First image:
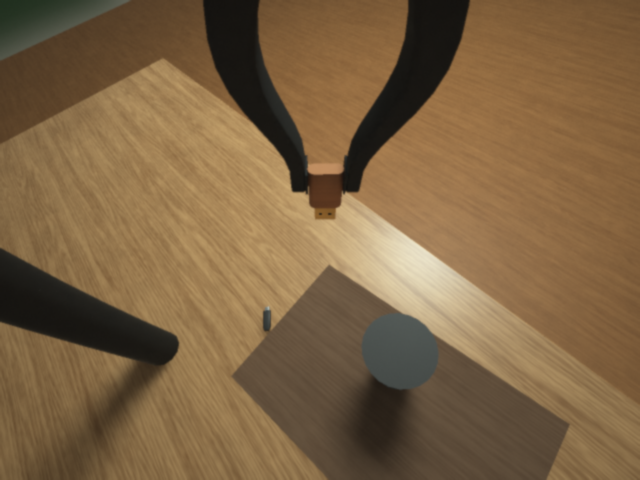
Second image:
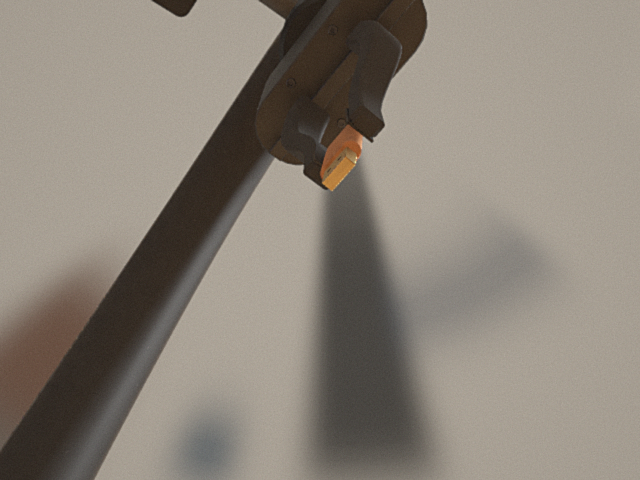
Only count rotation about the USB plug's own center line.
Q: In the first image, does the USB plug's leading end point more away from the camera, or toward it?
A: away
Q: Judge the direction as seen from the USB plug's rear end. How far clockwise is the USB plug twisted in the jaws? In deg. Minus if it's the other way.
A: 0
